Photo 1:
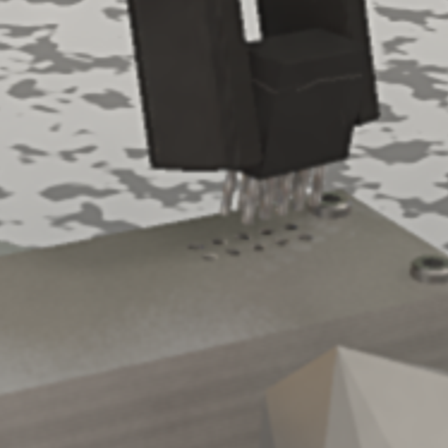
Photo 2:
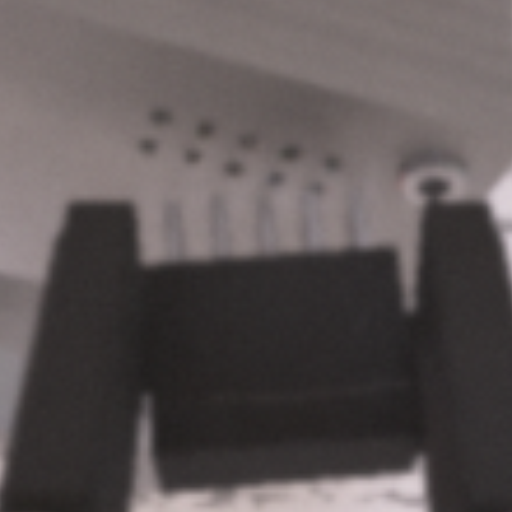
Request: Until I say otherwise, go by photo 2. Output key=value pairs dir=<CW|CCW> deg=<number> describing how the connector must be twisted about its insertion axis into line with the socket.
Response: dir=CW deg=20
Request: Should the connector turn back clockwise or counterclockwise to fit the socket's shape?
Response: clockwise
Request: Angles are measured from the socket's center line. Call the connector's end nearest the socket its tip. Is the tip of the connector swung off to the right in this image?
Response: No.
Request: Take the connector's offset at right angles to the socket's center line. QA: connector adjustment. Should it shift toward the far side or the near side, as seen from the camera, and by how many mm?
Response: Near side, 1 mm
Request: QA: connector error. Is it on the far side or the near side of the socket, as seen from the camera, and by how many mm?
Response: Far side, 1 mm
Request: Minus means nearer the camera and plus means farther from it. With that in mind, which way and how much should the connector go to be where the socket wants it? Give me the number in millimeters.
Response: -1 mm
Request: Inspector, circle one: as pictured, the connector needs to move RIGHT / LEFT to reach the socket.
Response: Left
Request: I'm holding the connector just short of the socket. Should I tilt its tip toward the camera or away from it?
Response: Away from the camera.
